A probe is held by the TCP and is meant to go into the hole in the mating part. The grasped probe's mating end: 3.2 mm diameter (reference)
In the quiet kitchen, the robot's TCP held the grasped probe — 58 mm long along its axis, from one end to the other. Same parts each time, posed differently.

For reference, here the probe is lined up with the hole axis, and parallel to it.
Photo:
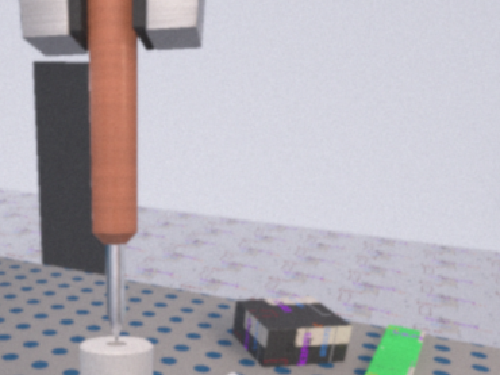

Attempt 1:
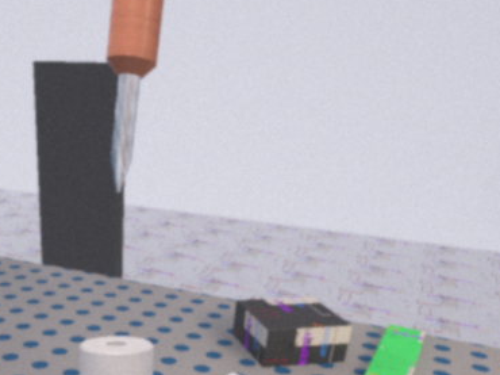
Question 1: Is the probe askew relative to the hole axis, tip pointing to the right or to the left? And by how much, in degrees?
Left, 7°
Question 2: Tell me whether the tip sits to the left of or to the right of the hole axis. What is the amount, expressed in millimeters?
Right, 1 mm
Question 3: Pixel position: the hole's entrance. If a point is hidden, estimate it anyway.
(116, 343)
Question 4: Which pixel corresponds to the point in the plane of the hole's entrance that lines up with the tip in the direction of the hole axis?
(119, 349)

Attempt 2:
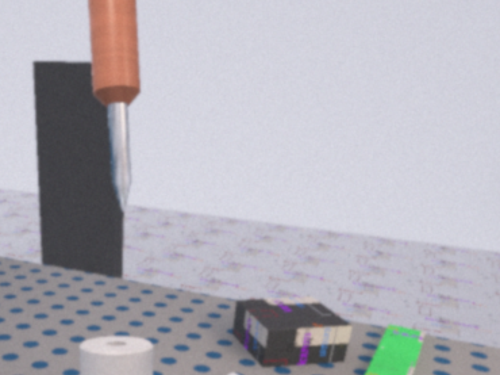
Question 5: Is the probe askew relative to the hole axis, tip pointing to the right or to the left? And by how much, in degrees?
Right, 3°
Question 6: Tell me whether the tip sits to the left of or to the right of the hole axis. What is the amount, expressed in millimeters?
Right, 1 mm
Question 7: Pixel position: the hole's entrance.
(116, 343)
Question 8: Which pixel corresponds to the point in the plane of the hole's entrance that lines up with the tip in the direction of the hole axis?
(124, 343)

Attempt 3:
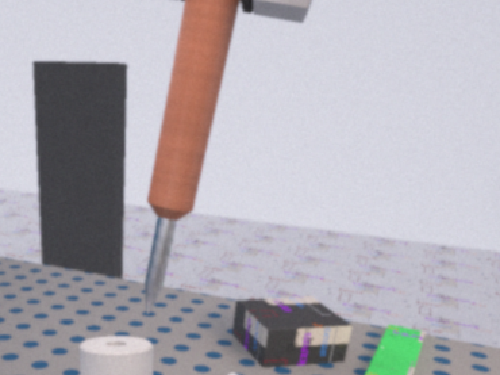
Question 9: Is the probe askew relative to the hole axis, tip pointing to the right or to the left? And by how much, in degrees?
Left, 11°
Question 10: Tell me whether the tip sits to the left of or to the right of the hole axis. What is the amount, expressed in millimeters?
Right, 5 mm
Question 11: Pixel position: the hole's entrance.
(116, 343)
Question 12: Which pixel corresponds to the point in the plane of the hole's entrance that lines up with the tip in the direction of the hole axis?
(147, 343)

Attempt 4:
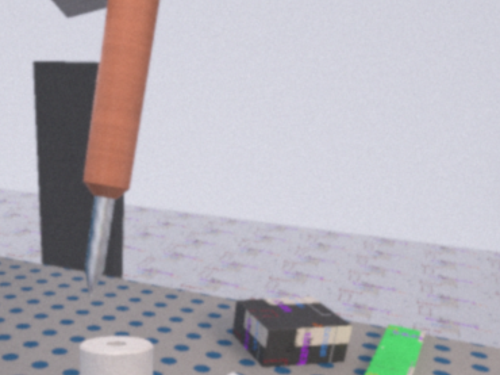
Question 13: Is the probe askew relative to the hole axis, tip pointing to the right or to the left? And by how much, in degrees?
Left, 10°
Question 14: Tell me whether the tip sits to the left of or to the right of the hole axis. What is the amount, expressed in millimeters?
Left, 4 mm
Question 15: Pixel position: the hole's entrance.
(116, 343)
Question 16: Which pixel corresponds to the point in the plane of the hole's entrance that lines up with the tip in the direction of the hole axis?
(91, 344)

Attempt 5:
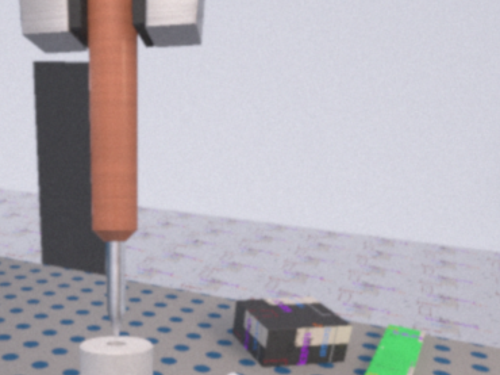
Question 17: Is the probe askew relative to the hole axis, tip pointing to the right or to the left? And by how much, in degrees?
0°
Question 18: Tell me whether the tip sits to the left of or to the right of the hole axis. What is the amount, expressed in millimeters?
0 mm
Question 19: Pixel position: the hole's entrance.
(116, 343)
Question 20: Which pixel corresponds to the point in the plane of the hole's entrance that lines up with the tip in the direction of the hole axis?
(116, 343)

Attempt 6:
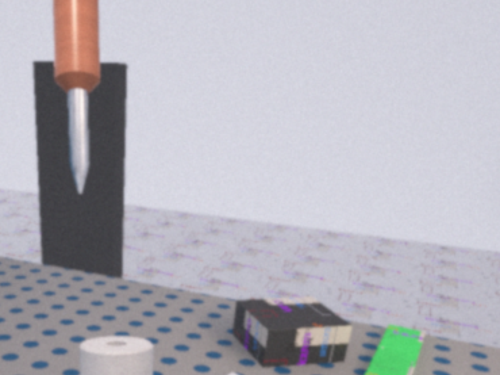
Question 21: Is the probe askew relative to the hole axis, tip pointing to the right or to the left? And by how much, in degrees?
0°
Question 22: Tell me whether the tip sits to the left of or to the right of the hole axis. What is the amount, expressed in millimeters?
Left, 6 mm
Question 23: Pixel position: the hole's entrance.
(116, 343)
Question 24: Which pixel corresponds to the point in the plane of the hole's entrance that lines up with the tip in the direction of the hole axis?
(83, 338)

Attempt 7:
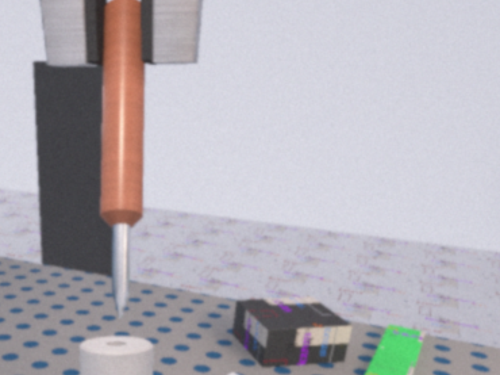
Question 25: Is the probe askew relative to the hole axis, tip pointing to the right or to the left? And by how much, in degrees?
Left, 2°
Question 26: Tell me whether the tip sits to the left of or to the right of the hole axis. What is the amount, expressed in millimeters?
Right, 1 mm
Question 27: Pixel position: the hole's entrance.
(116, 343)
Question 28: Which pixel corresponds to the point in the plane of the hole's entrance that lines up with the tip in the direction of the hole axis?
(120, 340)
